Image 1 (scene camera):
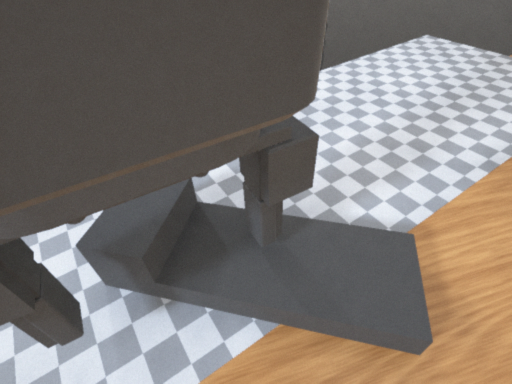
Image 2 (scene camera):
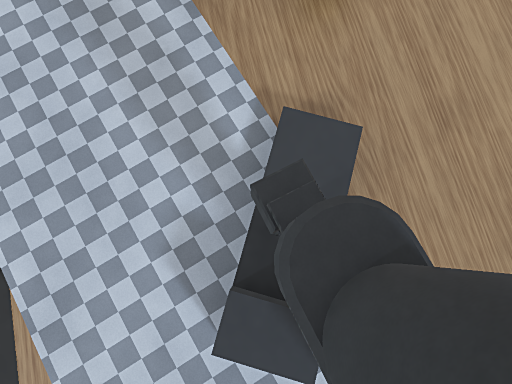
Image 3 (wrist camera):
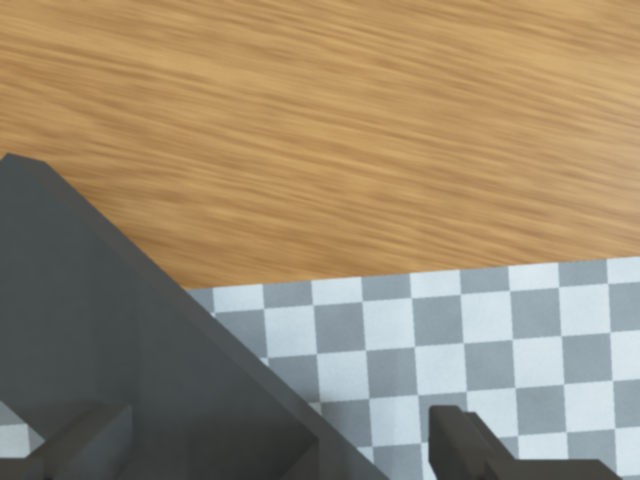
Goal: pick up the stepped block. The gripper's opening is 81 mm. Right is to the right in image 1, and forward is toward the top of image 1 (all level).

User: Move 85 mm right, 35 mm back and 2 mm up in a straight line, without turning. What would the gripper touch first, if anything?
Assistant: Nothing
